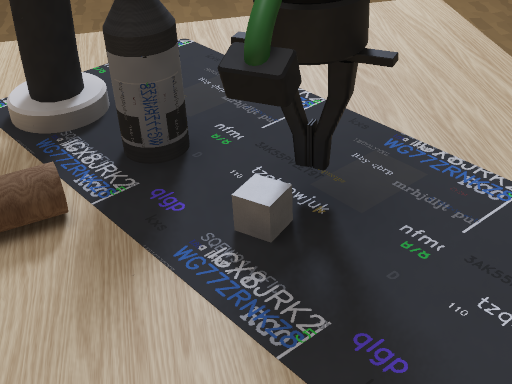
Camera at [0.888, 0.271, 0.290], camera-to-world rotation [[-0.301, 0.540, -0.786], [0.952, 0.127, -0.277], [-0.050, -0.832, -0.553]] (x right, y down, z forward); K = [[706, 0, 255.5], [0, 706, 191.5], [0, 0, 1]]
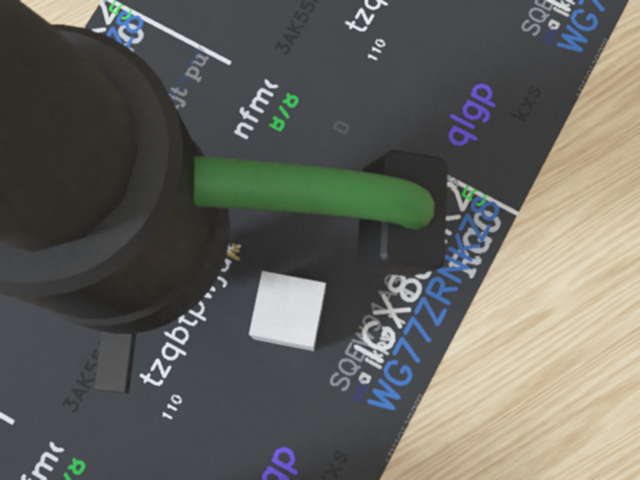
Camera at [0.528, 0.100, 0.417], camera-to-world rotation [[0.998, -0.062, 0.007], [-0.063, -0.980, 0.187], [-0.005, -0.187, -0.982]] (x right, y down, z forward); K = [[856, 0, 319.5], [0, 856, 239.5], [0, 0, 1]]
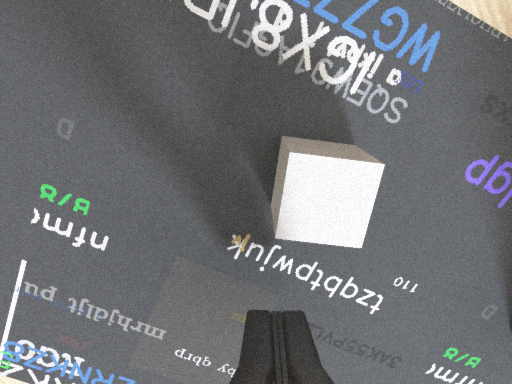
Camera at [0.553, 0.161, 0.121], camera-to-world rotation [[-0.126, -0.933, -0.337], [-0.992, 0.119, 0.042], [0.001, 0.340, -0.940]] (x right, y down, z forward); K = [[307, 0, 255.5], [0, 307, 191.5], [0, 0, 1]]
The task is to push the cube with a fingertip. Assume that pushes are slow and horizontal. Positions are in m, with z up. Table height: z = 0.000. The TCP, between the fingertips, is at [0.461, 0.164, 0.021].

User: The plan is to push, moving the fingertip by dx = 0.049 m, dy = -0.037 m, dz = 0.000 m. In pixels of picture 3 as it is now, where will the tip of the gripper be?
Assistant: [365, 197]

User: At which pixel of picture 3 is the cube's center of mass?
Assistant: [318, 187]

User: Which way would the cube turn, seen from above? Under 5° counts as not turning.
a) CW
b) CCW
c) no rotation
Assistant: b

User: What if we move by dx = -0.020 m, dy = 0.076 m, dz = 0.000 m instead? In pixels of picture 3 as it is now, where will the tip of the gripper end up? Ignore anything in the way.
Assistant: [108, 373]
